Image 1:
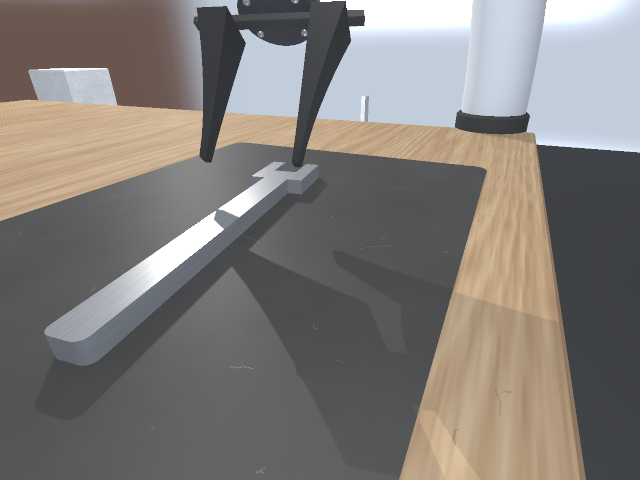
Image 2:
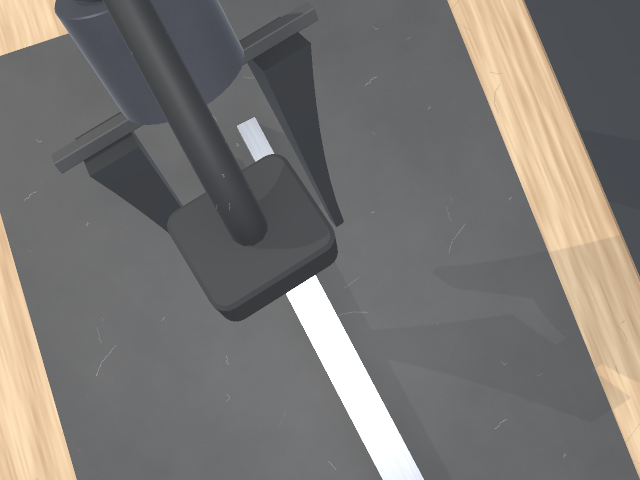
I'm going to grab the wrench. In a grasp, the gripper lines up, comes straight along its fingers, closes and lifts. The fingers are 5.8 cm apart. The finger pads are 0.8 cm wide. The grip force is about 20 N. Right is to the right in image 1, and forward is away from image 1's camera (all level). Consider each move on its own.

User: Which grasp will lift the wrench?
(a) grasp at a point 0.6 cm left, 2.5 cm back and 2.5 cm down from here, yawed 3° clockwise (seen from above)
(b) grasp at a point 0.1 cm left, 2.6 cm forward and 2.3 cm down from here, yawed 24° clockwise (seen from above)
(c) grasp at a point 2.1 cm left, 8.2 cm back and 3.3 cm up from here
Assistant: (a)

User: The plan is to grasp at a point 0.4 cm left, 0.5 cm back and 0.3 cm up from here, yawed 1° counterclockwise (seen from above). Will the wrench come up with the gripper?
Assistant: No

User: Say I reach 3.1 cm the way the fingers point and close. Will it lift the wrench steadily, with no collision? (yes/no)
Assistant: yes

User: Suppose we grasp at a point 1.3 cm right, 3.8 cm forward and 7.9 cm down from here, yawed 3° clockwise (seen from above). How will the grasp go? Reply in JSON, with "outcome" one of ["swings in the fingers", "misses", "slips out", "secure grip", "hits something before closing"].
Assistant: {"outcome": "hits something before closing"}
